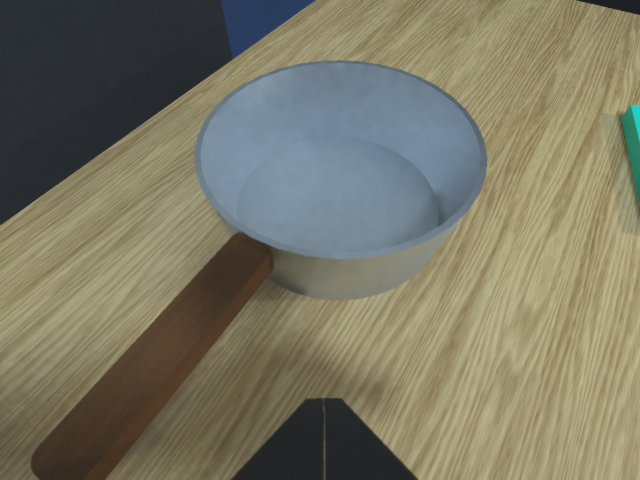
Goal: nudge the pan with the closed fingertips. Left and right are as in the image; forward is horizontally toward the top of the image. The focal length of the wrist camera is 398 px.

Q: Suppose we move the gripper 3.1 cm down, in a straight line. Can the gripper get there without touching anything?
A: Yes.

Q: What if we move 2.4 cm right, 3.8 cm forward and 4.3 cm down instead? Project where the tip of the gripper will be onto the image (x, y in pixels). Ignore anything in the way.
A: (369, 352)

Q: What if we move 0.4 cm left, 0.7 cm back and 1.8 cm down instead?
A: (314, 438)
